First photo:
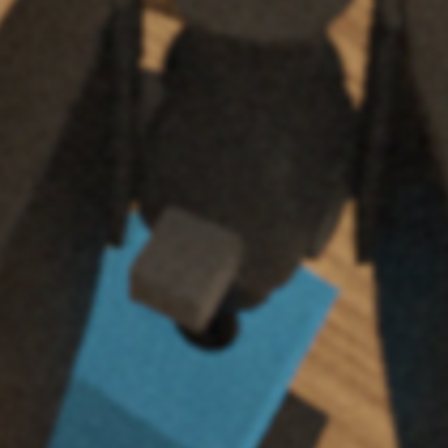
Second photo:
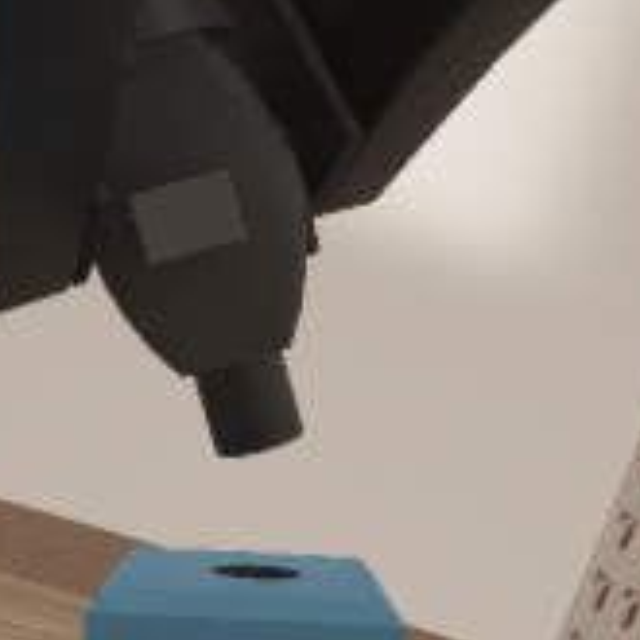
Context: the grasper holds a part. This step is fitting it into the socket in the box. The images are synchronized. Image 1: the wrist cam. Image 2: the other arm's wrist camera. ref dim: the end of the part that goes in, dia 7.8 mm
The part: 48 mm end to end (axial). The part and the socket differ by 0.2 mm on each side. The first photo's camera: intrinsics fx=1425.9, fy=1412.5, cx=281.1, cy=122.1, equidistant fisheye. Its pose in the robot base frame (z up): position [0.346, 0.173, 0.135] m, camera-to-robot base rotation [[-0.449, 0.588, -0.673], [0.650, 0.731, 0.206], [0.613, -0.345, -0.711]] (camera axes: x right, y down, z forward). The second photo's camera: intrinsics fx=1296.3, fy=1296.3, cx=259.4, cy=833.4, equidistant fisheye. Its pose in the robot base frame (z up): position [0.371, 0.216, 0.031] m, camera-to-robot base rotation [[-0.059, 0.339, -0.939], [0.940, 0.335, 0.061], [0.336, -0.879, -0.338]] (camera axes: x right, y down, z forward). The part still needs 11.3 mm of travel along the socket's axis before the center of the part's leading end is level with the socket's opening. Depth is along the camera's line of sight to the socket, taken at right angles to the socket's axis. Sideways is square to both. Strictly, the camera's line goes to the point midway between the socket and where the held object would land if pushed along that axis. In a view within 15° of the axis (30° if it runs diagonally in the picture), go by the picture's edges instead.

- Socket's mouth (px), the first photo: x=206, y=319
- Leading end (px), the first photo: x=237, y=282
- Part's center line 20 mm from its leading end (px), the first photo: x=246, y=171
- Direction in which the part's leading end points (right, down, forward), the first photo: [-0.06, 0.60, 0.80]
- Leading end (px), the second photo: x=260, y=444
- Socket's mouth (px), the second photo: x=256, y=572
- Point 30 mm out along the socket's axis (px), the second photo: x=274, y=229
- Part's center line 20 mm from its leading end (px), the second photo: x=195, y=219
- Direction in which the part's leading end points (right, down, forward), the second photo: [0.26, 0.85, 0.46]
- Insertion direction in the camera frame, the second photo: [-0.05, 0.94, 0.34]
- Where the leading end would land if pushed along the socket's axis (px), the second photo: x=253, y=574
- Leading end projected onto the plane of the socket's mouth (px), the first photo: x=198, y=328
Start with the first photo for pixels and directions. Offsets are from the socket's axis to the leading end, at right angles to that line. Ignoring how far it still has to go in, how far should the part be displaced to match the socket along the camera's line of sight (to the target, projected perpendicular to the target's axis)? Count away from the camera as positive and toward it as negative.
+1.6 mm
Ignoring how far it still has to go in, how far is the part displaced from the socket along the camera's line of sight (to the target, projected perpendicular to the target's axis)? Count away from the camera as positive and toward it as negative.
-1.6 mm
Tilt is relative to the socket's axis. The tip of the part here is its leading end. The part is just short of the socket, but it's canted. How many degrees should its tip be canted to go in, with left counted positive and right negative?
+17°
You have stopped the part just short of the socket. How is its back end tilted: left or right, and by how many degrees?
Left, 17°
